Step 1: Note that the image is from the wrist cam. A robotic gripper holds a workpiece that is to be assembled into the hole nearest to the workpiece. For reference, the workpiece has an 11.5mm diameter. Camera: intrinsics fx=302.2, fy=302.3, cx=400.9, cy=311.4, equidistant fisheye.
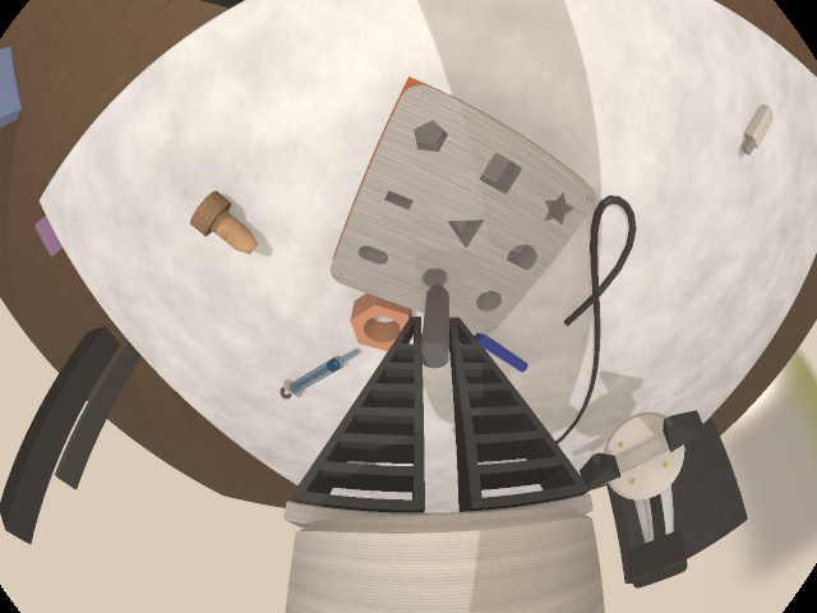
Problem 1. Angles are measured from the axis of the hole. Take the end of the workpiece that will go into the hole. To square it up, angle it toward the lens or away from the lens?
Toward the lens

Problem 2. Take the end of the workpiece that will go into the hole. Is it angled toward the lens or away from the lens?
Away from the lens

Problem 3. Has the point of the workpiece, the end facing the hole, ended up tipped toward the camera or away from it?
Away from it

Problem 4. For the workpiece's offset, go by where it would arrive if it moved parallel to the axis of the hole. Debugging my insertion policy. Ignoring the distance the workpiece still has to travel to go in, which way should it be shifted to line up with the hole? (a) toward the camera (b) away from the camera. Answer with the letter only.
b

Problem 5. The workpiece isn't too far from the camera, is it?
No, it isn't.

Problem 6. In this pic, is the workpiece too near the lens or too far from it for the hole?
Too near

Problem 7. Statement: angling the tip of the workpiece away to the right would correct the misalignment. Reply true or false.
false

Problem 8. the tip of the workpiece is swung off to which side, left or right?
right
